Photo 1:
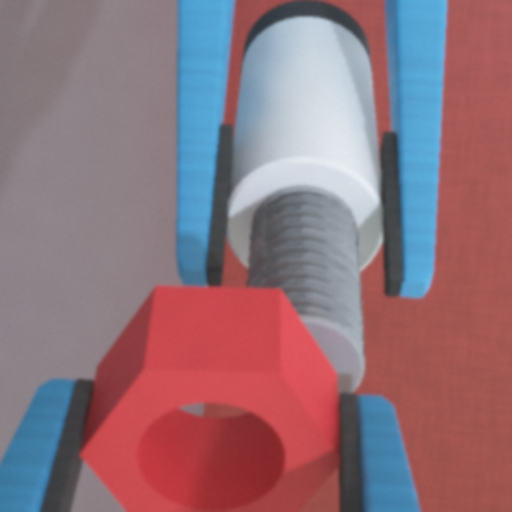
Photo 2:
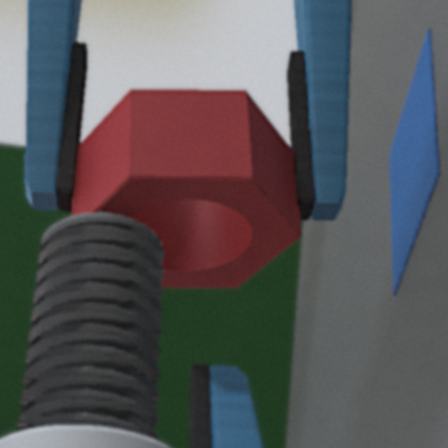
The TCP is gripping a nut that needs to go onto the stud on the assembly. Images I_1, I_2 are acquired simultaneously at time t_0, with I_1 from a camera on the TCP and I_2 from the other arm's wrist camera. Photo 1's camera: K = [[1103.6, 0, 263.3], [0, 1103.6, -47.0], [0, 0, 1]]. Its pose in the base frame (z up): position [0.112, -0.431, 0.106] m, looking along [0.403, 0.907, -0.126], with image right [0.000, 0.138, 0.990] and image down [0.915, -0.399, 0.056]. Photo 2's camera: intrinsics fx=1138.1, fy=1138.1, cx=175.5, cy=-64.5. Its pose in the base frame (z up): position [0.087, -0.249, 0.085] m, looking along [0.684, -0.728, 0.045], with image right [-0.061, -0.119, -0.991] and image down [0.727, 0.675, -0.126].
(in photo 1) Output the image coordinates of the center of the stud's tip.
(302, 367)

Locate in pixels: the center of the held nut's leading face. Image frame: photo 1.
(216, 367)

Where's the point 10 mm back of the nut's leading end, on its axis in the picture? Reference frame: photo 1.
(212, 432)

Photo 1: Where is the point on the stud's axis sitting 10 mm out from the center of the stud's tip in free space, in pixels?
(302, 431)

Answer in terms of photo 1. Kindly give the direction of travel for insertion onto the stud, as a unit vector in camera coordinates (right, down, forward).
[0.04, -0.40, 0.91]

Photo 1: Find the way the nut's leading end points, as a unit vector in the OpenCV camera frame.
[0.01, -0.40, 0.91]

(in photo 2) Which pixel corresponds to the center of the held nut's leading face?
(186, 236)

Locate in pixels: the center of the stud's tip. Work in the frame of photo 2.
(102, 244)

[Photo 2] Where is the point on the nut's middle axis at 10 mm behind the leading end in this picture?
(185, 171)

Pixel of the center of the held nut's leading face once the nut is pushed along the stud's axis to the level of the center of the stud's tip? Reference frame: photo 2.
(186, 245)

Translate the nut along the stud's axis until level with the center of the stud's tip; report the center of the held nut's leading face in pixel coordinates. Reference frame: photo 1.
(217, 360)

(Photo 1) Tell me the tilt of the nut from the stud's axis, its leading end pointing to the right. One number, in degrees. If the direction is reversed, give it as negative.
-2

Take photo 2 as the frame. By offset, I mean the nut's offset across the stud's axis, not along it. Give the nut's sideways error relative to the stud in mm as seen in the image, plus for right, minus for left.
+10.6 mm

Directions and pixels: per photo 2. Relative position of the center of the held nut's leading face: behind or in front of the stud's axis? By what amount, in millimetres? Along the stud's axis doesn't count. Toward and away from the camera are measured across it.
in front, 0.6 mm

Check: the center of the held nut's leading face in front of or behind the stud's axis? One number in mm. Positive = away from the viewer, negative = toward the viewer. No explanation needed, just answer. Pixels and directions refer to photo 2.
-0.6
